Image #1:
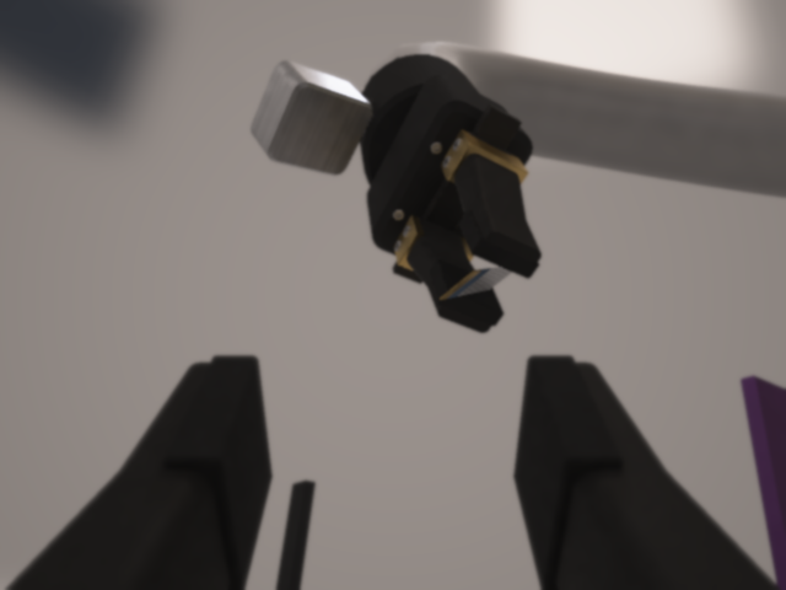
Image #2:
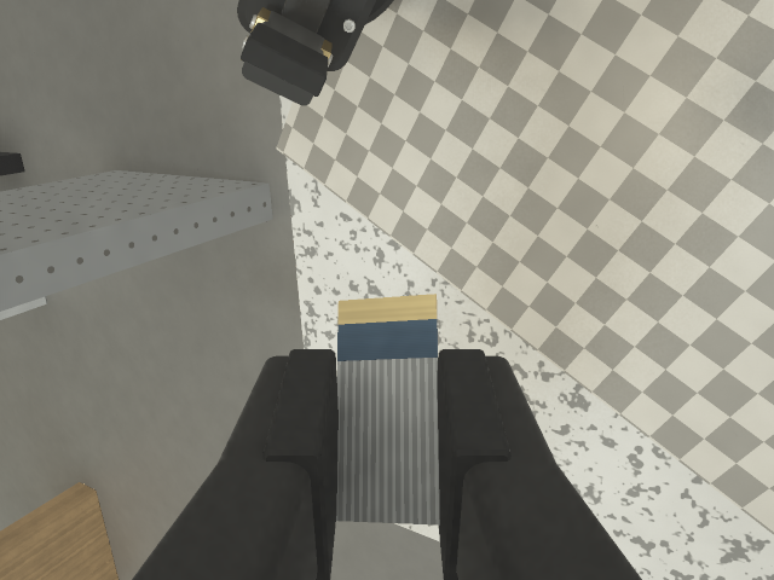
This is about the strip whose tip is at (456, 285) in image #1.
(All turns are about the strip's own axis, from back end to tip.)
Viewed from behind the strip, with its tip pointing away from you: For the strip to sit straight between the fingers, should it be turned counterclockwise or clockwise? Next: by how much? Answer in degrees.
17 degrees clockwise
